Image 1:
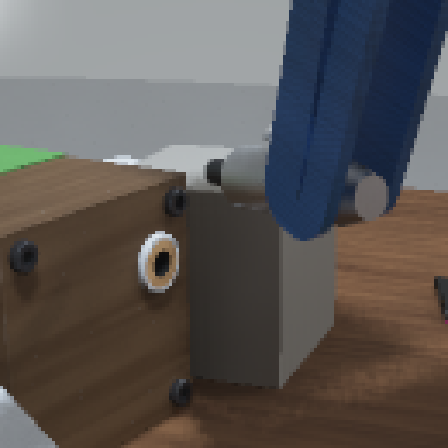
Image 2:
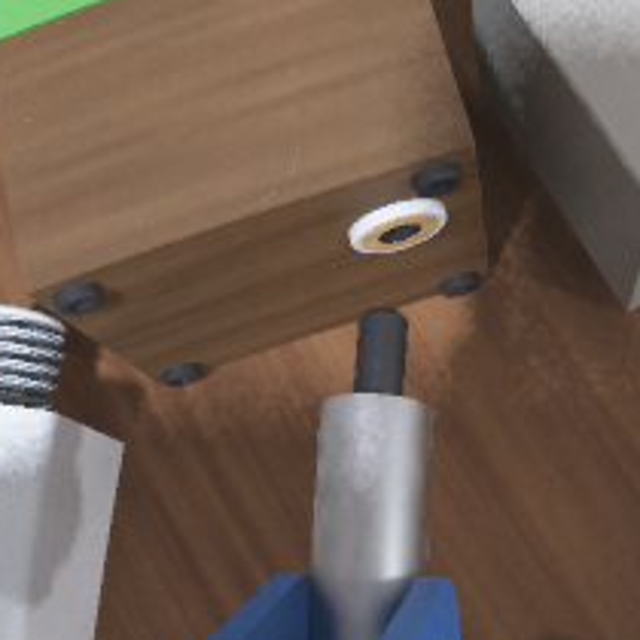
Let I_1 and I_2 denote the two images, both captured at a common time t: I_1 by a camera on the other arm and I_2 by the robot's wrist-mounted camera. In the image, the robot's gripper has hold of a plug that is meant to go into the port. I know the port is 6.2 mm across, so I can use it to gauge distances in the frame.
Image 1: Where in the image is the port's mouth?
(162, 263)
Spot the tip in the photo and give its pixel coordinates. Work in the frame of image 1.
(213, 171)
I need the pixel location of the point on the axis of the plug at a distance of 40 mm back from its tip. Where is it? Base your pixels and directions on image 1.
(342, 192)
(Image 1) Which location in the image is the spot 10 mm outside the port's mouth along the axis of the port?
(198, 271)
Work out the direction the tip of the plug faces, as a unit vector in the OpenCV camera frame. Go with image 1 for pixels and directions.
[-0.57, -0.23, 0.79]
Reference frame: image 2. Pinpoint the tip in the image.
(384, 313)
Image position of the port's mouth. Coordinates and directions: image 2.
(400, 233)
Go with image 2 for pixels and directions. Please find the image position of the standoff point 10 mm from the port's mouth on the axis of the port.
(420, 301)
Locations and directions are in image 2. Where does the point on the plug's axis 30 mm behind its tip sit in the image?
(368, 585)
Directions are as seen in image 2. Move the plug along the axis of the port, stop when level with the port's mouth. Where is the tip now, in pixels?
(345, 176)
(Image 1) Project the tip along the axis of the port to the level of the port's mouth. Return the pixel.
(147, 162)
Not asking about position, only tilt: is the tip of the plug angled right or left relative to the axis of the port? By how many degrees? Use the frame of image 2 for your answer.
right, 19.6°
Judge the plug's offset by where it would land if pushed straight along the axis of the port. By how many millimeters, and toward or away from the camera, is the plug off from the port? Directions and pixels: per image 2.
23.7 mm toward the camera.
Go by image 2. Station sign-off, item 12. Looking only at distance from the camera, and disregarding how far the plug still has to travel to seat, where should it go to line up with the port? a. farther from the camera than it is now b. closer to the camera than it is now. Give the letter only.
a
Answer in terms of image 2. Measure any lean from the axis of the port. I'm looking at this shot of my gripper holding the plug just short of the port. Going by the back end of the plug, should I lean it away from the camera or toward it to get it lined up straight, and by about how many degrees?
Away from the camera, 4.8°
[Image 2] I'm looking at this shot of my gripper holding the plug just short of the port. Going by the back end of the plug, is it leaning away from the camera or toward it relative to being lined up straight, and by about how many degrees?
Toward the camera, 4.8°
